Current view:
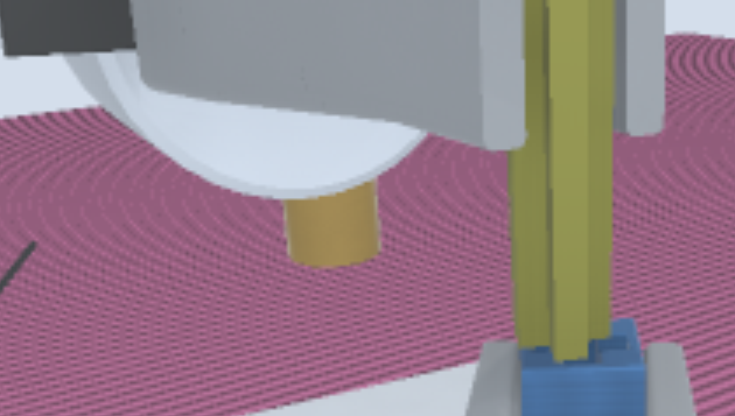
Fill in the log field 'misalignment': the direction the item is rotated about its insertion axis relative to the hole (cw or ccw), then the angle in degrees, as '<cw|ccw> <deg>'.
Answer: ccw 9

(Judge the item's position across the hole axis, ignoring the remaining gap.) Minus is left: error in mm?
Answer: -2.4 mm

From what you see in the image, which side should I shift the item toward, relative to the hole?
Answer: The right

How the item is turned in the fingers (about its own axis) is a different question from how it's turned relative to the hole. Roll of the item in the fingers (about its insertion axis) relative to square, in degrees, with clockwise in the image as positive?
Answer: 16°

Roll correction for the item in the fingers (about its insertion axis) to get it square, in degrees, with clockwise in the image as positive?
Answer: -16°

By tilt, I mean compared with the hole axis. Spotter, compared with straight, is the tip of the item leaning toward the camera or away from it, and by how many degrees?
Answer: Away from the camera, 9°

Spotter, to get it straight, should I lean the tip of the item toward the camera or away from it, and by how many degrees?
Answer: Toward the camera, 9°
